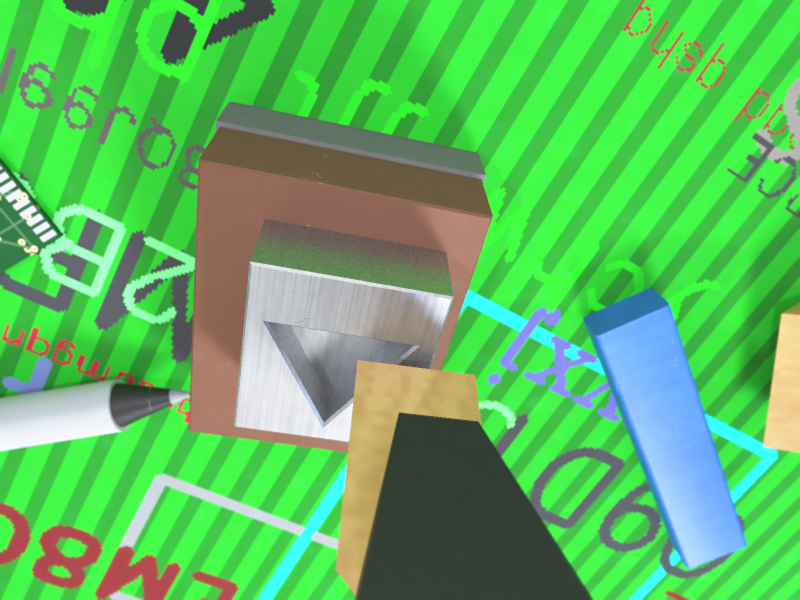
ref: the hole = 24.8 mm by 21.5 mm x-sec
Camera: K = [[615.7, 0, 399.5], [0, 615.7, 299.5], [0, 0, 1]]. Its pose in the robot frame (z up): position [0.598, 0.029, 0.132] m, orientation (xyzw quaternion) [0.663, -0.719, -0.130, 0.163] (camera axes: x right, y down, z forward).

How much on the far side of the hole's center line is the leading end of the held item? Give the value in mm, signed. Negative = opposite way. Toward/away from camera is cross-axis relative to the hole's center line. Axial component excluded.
+3.0

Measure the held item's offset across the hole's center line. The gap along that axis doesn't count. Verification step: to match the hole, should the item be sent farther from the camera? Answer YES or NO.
NO

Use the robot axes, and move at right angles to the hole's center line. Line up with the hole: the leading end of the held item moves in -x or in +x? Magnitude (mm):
4.3 mm +x

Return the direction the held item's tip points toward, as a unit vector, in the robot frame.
[0.18, -0.08, -0.98]

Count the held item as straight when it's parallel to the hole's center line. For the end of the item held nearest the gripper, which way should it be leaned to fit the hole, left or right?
right

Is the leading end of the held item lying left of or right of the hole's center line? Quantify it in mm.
13.2 mm right

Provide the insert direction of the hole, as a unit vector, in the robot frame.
[0.19, -0.05, -0.98]

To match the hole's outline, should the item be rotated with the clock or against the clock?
with

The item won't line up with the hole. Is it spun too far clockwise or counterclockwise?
It's spun 3° too far counterclockwise.

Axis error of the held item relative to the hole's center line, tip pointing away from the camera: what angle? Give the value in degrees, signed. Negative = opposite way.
0
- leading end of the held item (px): (411, 392)
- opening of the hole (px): (335, 367)
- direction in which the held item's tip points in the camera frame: [0.01, -0.57, 0.82]
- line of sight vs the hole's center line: 41 deg
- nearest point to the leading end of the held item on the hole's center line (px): (334, 378)
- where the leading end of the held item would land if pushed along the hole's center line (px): (410, 381)
